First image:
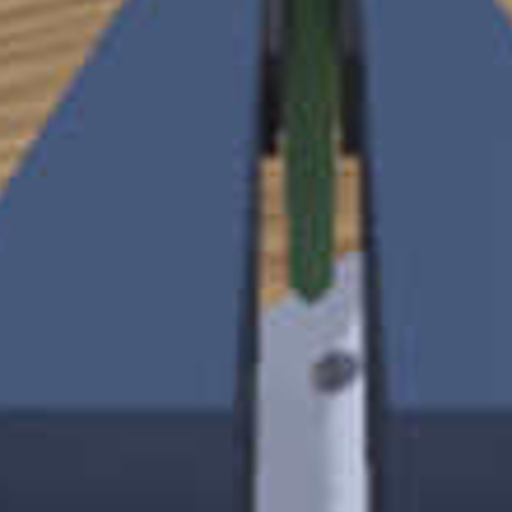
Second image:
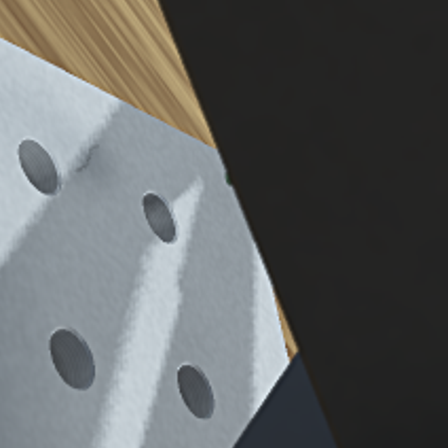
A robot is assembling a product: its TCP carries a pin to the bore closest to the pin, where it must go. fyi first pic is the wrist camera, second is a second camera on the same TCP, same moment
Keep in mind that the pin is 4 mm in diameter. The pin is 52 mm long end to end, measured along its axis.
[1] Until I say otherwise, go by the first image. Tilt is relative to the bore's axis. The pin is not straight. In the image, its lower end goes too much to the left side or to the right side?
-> left
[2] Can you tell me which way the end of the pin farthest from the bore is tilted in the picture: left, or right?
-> Right
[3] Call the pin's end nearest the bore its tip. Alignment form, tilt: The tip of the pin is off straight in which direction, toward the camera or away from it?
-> The tip is off straight by 7° away from the camera.
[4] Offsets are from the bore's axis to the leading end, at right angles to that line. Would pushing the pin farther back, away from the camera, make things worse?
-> Yes
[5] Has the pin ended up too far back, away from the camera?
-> Yes
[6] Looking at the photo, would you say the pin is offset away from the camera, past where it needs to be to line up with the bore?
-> Yes
